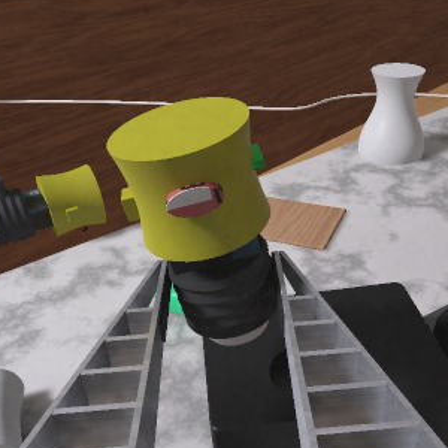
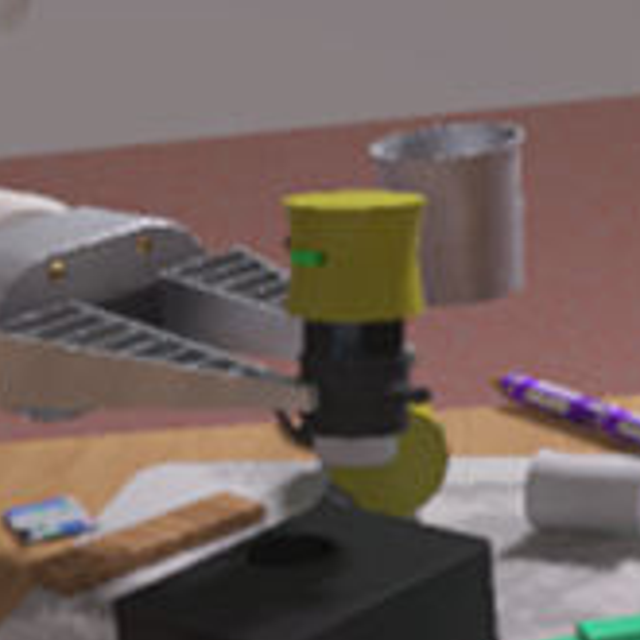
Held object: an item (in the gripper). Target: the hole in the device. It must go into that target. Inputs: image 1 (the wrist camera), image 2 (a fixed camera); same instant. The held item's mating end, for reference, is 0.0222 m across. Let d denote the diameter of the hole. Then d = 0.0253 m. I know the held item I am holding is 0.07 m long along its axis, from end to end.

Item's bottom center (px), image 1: (237,322)
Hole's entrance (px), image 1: (305,370)
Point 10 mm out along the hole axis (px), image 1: (305,349)
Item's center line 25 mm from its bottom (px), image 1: (219,263)
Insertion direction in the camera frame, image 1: [0.03, 0.83, 0.55]
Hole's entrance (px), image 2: (291,550)
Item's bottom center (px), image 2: (353,457)
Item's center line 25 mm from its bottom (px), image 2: (353,366)
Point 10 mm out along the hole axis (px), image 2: (287,516)
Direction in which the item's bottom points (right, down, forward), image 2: [0.03, 0.96, 0.28]
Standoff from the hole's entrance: 20.9 mm
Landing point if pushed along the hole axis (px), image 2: (361,528)
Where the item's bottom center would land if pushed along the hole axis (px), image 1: (241,367)
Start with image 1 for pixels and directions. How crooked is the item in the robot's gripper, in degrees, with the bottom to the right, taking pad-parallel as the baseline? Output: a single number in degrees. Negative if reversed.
+9.0
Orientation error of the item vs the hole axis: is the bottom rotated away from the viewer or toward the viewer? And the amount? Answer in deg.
Away, 2.3°
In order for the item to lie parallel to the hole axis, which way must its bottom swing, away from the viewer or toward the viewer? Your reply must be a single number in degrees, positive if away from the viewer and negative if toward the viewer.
-2.3
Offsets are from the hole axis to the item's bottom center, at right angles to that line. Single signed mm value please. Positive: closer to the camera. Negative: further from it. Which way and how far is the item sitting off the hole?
-2.5
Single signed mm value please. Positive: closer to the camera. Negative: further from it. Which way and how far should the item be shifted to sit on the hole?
2.5
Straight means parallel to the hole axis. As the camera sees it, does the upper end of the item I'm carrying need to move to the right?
Yes
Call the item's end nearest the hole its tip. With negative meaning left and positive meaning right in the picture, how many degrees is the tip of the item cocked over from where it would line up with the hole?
8.9°
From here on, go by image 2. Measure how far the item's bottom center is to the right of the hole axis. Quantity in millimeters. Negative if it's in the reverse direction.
+19.6
